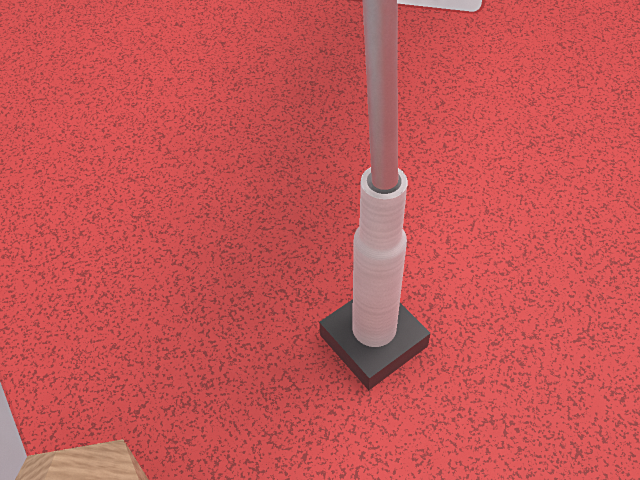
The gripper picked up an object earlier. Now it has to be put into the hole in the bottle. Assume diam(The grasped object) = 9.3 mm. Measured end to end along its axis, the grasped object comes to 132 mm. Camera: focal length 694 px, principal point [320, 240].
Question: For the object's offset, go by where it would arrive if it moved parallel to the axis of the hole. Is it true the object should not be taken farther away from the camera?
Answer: No
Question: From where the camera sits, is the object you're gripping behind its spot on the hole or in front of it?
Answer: In front
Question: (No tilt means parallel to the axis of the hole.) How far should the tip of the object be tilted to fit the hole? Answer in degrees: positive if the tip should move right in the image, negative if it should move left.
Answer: -4°
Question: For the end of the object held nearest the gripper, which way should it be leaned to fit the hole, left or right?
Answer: right
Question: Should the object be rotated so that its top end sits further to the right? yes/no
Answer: yes
